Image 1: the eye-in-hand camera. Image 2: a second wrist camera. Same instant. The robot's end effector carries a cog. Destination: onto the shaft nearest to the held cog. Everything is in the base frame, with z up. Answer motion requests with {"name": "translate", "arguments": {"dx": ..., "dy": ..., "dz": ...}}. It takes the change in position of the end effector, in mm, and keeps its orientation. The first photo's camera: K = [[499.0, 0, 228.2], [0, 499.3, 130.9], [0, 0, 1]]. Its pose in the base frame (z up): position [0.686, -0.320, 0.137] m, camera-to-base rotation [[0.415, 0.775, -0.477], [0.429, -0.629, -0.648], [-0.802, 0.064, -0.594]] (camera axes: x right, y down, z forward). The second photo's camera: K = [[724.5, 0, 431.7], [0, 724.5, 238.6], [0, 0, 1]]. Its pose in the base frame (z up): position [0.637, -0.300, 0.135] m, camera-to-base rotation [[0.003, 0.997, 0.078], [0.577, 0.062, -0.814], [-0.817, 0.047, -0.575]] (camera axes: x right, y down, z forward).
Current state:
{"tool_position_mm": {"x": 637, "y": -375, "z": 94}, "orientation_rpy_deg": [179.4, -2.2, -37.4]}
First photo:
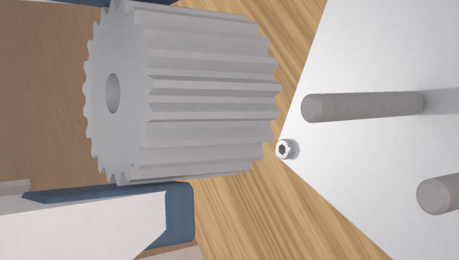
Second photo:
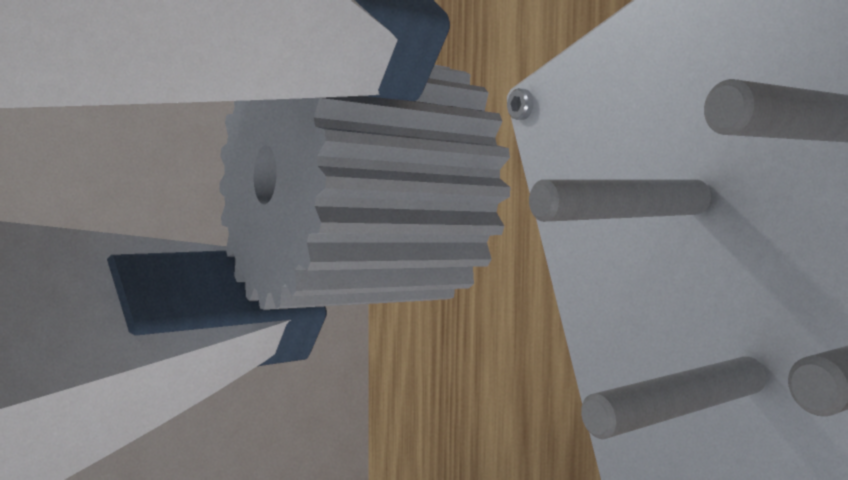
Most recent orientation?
[179.4, -2.2, -37.4]

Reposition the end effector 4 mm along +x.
{"name": "translate", "arguments": {"dx": 4, "dy": 0, "dz": 0}}

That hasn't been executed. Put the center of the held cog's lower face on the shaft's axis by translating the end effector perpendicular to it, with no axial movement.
{"name": "translate", "arguments": {"dx": 2, "dy": -2, "dz": 0}}
